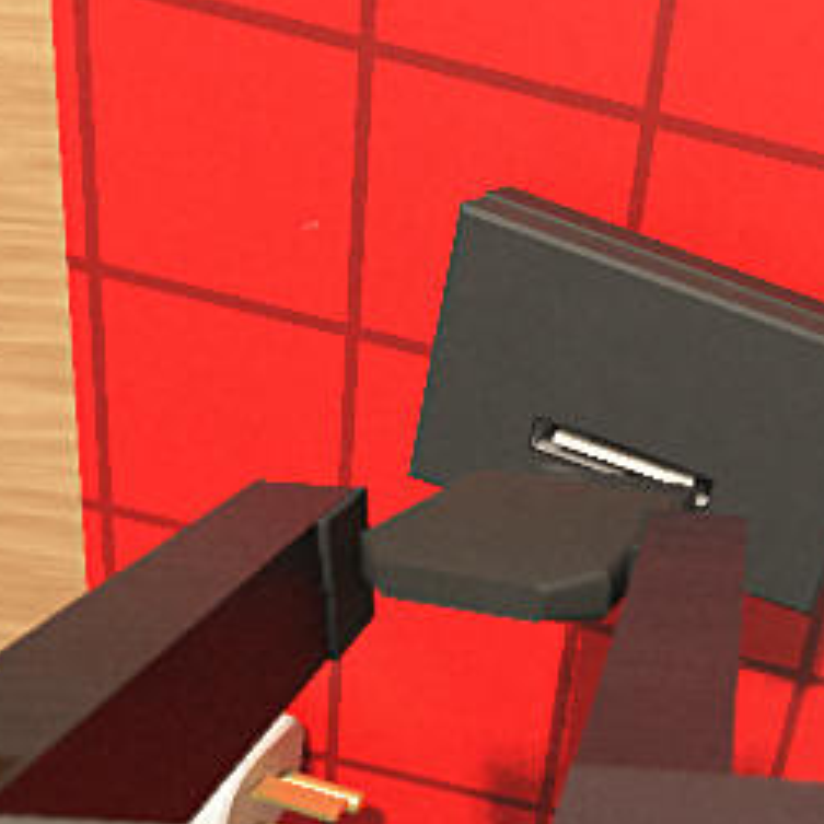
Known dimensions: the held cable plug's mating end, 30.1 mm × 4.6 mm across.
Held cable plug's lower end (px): [605, 485]
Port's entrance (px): [622, 463]
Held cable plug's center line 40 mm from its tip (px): [488, 570]
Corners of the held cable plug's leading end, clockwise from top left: [514, 457], [697, 484], [696, 513], [515, 485]
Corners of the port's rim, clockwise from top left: [537, 418], [713, 480], [704, 507], [530, 446]
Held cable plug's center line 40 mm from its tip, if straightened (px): [526, 588]
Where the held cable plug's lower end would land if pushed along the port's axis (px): [621, 463]
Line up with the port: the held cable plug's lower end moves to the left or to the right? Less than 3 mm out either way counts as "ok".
ok
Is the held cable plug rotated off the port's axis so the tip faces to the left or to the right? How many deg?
Right, 7°
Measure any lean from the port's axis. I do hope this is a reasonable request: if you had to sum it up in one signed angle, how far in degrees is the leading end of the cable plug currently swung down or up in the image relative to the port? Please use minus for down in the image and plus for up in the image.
-3°
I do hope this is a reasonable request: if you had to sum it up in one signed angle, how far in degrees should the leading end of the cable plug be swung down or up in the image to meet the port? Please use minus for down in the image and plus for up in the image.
+3°
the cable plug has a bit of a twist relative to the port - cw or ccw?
ccw
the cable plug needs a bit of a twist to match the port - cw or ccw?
cw
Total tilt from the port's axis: 7°
